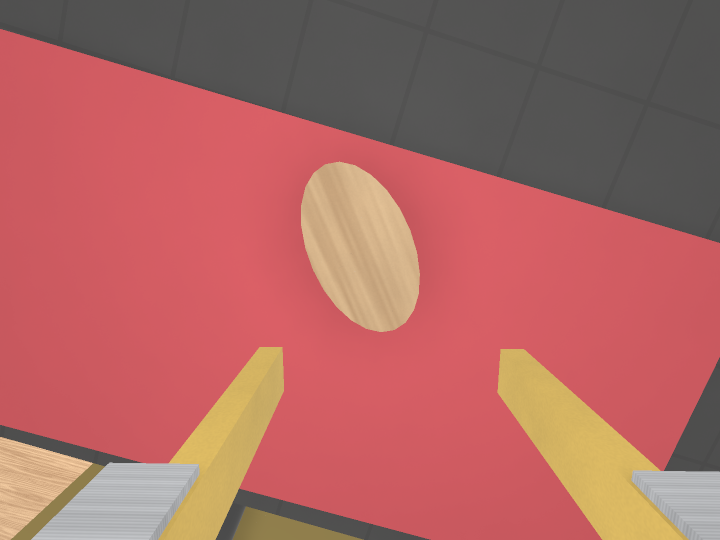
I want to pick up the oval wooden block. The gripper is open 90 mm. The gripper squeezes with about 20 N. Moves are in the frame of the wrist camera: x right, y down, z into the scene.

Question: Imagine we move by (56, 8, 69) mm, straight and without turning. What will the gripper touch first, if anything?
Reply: The table

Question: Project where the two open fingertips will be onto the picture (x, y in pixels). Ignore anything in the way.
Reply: (398, 350) and (545, 351)

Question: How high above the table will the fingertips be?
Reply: -21 mm

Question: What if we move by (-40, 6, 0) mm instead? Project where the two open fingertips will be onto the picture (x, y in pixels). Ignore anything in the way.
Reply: (188, 382) and (401, 384)

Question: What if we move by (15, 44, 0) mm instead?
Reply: (319, 472) and (534, 475)

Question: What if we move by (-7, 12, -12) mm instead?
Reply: (258, 408) and (491, 410)

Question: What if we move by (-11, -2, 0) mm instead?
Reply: (259, 363) and (472, 365)

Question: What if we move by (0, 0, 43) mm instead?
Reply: (300, 346) and (467, 347)

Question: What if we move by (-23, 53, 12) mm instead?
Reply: (239, 476) and (437, 479)
